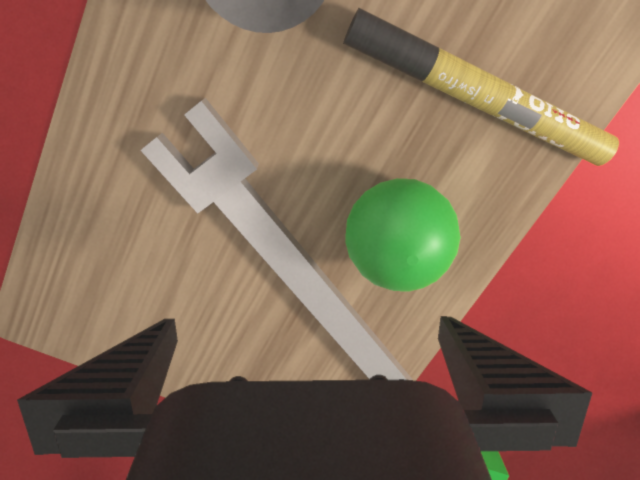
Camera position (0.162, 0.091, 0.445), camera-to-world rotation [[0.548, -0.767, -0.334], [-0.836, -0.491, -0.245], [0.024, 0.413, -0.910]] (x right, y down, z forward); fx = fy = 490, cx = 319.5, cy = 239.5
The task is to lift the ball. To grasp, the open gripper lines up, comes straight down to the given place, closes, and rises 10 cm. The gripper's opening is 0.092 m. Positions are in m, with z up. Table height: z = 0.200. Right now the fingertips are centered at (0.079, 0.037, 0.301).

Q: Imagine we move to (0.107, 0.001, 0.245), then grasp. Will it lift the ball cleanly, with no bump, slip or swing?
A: No.
